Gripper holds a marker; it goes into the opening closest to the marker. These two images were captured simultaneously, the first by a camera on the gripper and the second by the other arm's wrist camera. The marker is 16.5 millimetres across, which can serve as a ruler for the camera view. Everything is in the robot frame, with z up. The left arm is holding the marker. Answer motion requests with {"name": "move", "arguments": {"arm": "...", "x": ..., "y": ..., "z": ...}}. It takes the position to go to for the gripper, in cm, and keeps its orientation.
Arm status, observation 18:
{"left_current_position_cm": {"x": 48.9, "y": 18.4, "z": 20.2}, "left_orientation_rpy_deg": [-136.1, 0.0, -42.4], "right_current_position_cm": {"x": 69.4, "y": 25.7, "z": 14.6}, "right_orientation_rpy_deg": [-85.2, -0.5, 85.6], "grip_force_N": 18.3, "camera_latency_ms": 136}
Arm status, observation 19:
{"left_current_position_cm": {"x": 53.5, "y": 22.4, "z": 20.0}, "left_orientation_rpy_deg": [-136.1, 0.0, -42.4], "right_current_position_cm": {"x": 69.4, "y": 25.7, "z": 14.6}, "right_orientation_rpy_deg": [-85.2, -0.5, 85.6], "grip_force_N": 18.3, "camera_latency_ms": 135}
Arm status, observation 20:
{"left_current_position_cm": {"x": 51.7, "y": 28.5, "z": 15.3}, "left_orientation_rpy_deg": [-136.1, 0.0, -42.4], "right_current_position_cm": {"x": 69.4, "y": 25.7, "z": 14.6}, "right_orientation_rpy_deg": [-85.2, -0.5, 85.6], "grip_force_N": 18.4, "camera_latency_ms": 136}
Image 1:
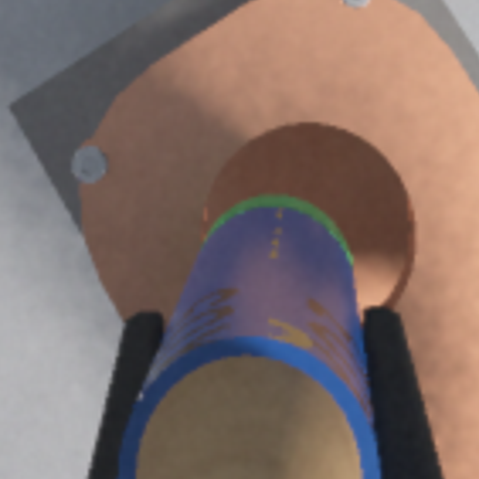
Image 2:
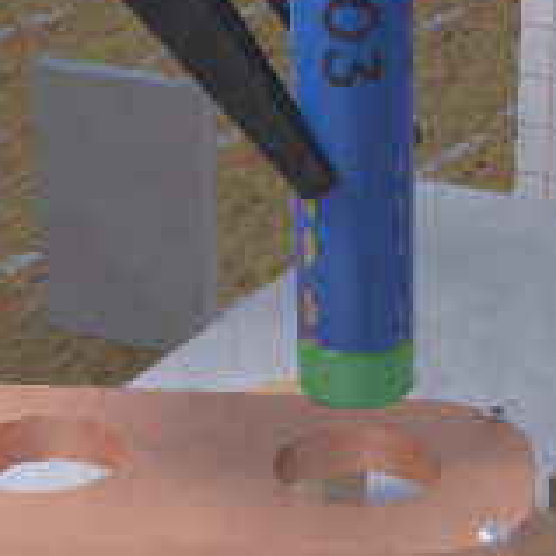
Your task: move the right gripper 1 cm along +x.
{"name": "move", "arguments": {"arm": "right", "x": 70.4, "y": 25.7, "z": 14.6}}
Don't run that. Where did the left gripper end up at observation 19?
{"x": 53.5, "y": 22.4, "z": 20.0}
